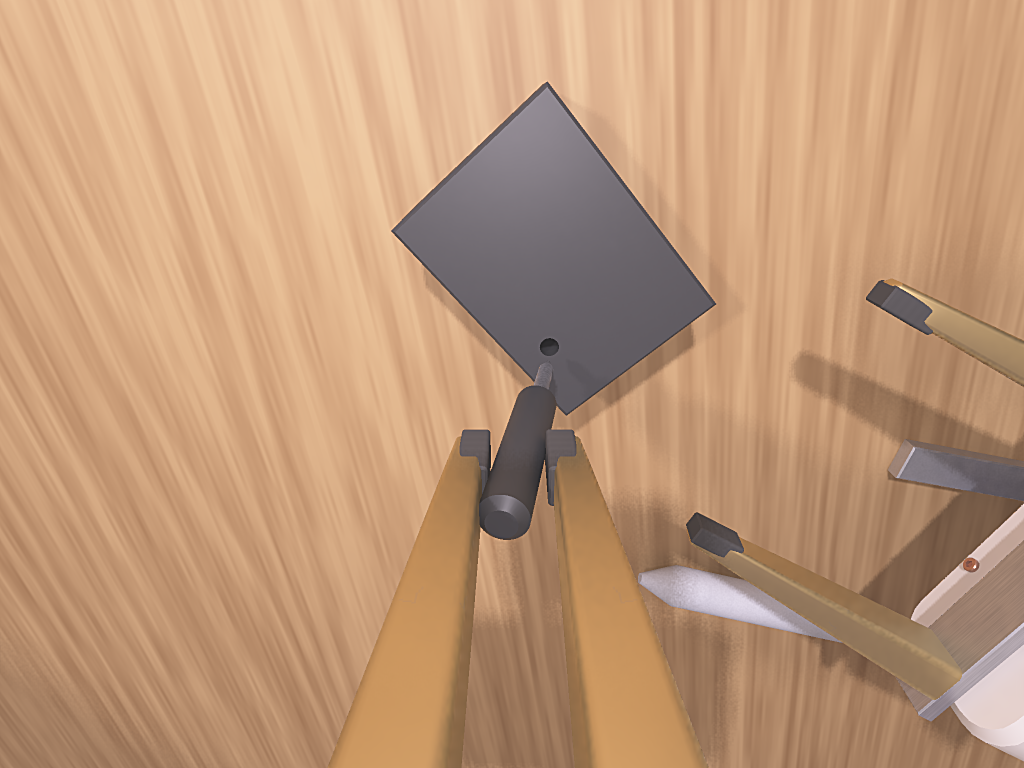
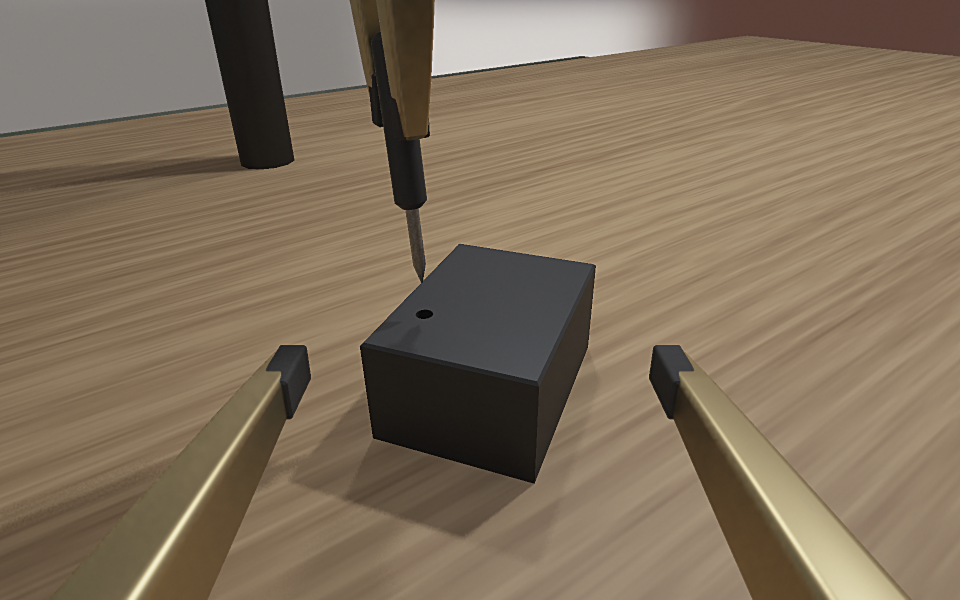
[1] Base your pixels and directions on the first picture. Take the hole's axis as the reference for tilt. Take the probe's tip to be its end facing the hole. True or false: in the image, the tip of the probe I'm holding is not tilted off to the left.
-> True

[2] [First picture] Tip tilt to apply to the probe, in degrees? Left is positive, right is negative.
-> +9.0°

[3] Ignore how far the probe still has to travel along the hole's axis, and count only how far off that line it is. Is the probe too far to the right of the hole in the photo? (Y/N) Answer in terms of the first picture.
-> N

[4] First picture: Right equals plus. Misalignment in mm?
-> -0.8 mm
